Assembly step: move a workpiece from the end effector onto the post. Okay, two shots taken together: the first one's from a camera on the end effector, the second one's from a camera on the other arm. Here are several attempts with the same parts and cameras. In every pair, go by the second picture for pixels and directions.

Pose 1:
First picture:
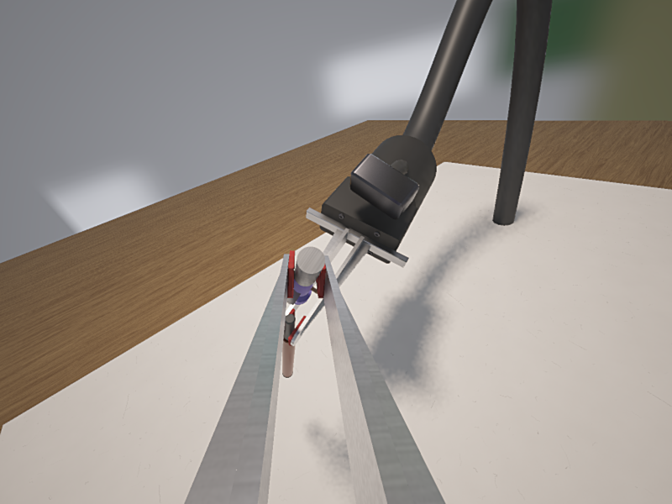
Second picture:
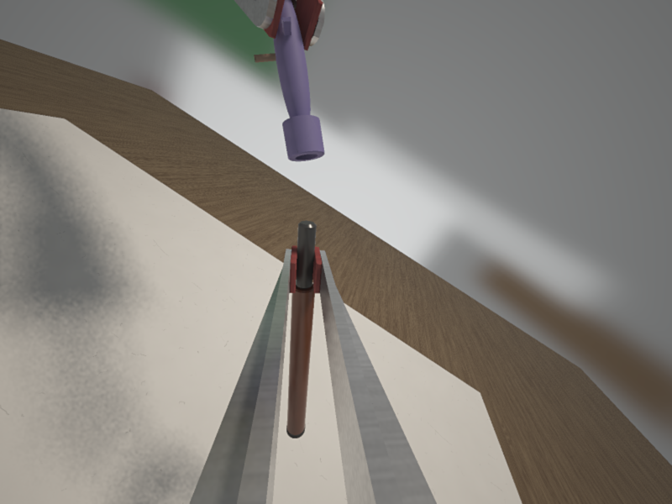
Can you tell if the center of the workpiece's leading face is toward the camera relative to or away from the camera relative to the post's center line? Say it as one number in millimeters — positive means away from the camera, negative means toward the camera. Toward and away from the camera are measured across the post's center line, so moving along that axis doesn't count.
-5
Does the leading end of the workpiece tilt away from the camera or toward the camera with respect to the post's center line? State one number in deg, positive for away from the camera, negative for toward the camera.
-16.2
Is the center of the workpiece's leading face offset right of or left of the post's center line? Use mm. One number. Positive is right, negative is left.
-2
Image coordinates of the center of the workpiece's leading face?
(306, 157)
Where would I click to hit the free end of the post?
(307, 222)

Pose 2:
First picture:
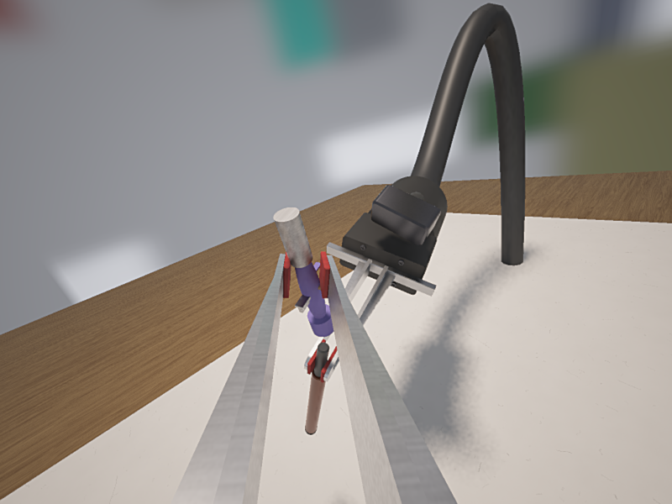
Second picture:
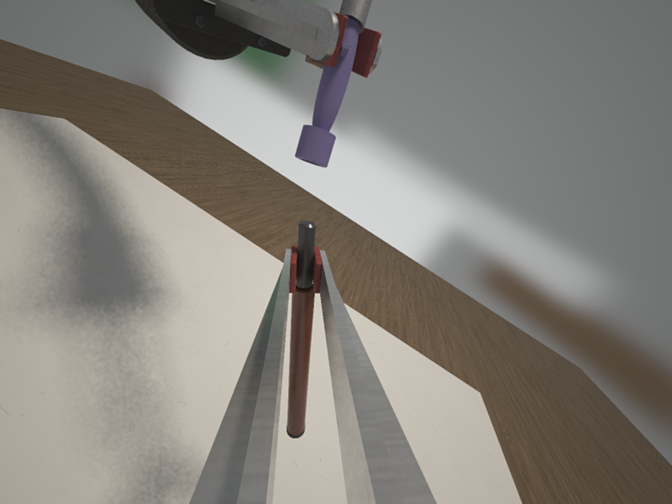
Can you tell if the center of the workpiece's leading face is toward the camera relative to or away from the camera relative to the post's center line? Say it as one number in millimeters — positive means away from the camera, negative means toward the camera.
+3
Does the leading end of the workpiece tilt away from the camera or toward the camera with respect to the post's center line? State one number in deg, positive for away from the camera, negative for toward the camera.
-9.8
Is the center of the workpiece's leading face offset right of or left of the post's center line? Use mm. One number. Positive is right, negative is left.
0
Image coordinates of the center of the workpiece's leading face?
(310, 162)
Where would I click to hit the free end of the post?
(307, 222)

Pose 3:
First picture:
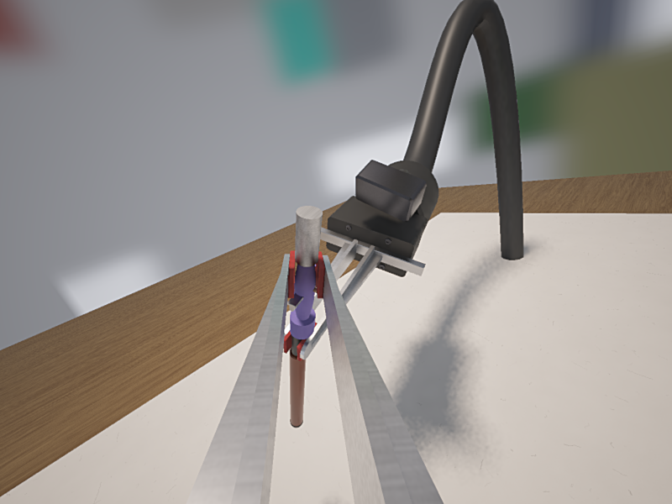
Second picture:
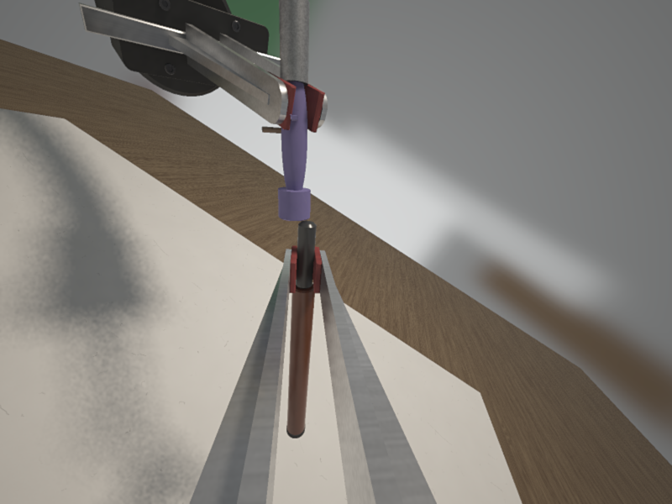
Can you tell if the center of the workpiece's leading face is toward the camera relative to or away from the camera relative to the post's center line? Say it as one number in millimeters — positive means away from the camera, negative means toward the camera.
+4
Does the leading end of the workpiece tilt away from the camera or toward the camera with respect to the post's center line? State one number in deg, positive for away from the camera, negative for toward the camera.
-1.2
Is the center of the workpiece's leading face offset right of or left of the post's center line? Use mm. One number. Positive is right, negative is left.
-5
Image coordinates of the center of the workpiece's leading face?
(294, 217)
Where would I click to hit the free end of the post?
(307, 222)

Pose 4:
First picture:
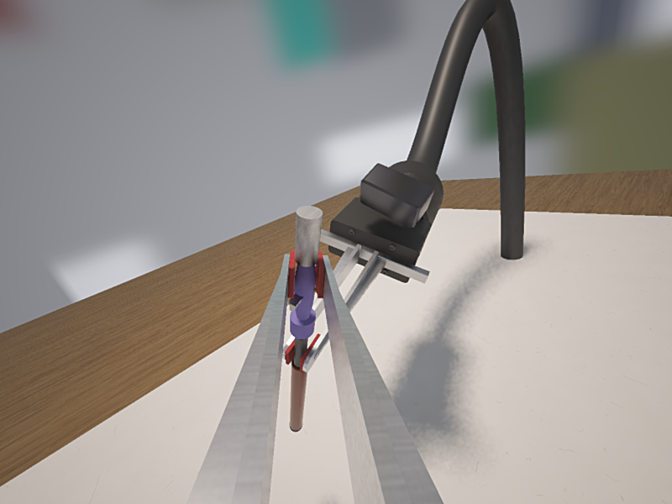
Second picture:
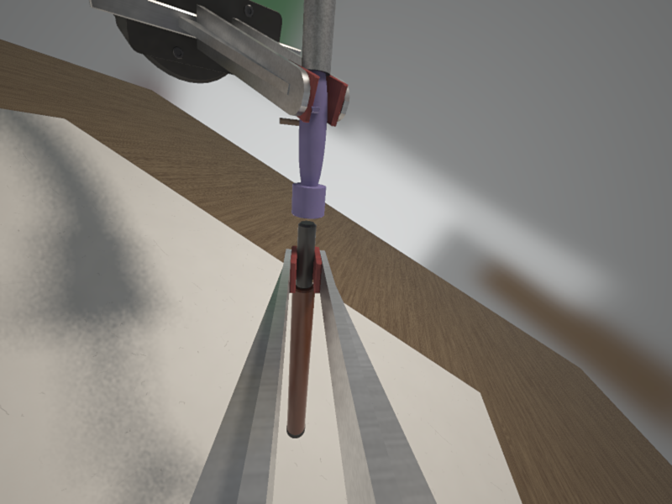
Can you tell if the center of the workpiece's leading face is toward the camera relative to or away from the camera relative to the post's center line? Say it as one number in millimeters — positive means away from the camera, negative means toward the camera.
0
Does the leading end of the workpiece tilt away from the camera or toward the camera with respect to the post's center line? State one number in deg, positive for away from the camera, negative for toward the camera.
0.0
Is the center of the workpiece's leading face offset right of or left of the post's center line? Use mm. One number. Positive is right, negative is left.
0
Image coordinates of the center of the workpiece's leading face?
(307, 214)
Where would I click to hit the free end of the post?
(307, 222)
